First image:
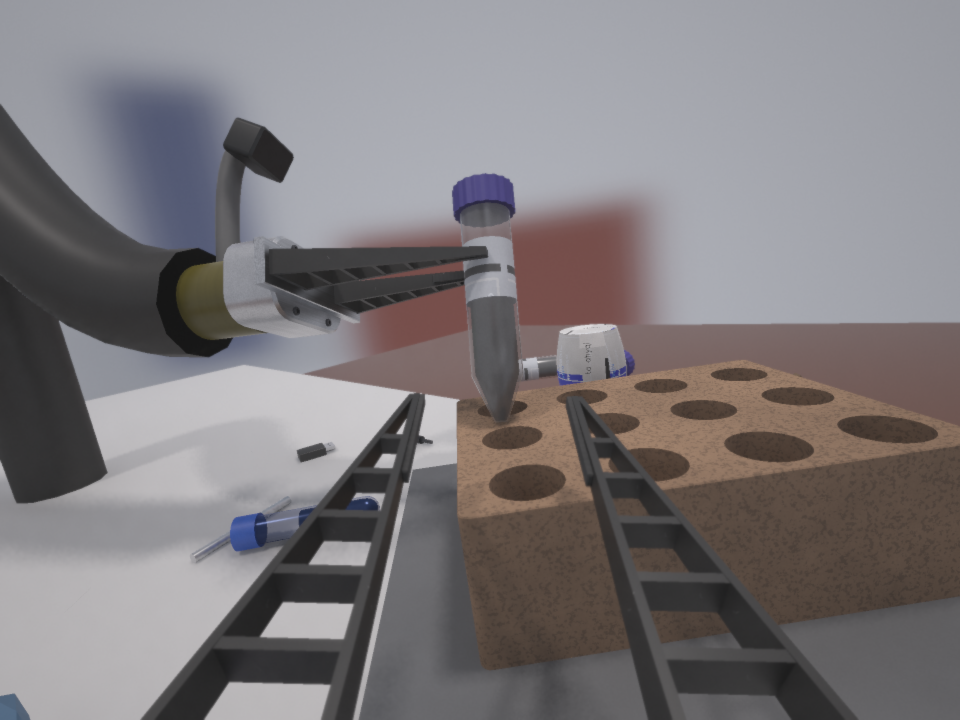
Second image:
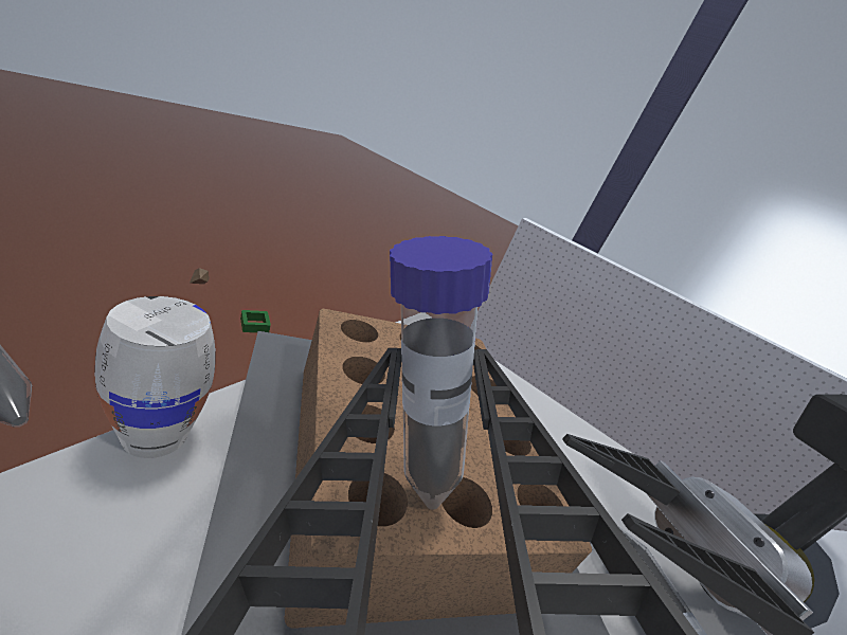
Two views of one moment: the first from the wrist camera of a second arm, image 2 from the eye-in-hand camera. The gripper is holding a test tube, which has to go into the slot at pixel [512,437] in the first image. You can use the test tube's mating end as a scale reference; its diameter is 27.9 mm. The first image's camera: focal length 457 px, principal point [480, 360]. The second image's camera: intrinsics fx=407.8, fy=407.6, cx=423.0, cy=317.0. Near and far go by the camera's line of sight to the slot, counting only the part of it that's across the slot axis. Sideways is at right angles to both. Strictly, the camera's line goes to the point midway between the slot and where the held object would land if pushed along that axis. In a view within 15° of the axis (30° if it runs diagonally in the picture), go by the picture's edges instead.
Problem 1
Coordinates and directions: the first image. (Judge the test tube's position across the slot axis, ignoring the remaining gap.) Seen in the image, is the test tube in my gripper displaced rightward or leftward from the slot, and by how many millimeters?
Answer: Leftward, 4 mm
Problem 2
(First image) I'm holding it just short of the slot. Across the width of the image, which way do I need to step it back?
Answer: To the right.
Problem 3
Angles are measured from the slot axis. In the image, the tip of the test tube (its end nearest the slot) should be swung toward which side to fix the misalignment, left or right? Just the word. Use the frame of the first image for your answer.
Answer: right
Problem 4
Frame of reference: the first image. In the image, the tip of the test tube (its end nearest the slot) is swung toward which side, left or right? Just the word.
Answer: left
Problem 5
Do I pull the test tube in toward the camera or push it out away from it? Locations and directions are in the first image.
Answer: Pull it in toward the camera, 20 mm.
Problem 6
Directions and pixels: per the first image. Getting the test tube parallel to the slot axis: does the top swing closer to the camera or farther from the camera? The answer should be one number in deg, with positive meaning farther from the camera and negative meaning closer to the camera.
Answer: -18.9
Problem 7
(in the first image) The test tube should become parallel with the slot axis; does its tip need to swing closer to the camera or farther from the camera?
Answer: farther
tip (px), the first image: [501, 422]
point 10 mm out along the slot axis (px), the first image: [509, 417]
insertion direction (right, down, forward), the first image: [0.13, 0.97, 0.20]
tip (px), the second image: [432, 503]
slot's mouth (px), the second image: [466, 500]
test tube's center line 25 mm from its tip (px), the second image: [433, 468]
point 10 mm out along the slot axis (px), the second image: [473, 488]
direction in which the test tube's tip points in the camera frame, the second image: [-0.01, 0.87, 0.48]
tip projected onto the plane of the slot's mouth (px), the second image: [431, 504]
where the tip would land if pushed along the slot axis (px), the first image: [501, 424]
